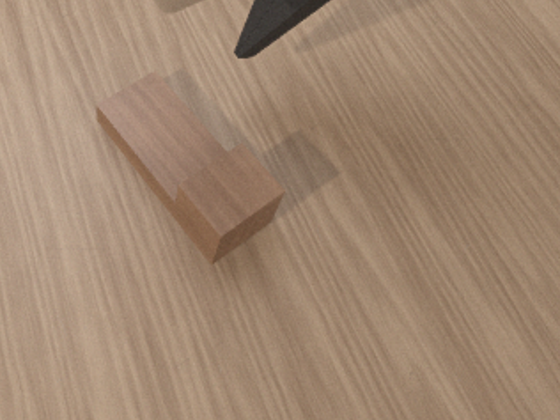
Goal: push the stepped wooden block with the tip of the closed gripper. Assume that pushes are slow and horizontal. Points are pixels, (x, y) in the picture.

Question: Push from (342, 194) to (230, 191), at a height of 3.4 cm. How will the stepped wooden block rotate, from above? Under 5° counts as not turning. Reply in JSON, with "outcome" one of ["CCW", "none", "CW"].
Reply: {"outcome": "CW"}
